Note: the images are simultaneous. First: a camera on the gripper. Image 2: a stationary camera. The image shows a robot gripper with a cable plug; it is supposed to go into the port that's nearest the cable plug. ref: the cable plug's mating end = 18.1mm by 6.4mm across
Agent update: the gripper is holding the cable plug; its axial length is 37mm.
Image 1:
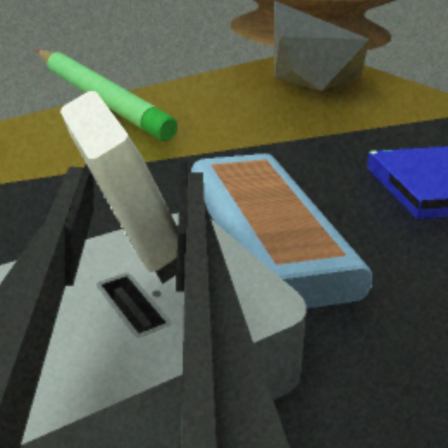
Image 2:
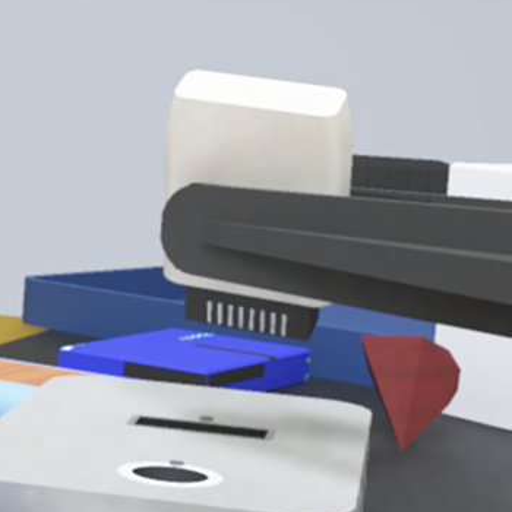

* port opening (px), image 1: (132, 303)
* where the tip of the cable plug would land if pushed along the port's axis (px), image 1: (157, 313)
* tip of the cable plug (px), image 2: (251, 319)
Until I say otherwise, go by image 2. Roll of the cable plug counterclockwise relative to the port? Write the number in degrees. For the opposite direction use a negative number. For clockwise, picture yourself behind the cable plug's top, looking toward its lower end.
-8
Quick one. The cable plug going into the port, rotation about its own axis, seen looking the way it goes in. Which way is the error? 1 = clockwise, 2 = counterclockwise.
1
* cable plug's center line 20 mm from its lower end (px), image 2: (256, 199)
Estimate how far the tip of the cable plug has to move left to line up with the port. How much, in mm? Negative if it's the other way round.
6.0
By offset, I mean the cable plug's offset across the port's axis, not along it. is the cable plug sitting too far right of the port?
yes
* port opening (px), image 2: (201, 427)
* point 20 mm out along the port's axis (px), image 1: (133, 223)
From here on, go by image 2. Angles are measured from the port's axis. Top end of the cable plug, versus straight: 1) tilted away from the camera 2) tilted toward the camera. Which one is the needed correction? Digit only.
1
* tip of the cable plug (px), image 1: (159, 249)
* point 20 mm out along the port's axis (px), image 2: (211, 290)
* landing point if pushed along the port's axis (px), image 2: (243, 427)
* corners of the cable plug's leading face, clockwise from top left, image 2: (197, 297), (319, 319), (308, 342), (184, 320)
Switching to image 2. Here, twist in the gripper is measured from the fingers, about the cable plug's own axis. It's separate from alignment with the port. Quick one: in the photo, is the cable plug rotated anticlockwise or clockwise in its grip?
It's rotated anticlockwise in its grip.
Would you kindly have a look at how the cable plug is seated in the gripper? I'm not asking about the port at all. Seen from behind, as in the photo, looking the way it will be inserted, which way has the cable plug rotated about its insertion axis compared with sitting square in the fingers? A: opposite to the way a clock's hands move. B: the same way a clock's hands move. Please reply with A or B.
A
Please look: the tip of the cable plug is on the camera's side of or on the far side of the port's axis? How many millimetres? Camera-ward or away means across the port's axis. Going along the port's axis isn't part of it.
2.7 mm to the far side
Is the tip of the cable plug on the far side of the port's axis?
yes
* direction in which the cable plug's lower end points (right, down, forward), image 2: [0.06, 0.86, 0.50]
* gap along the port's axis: 15.9 mm
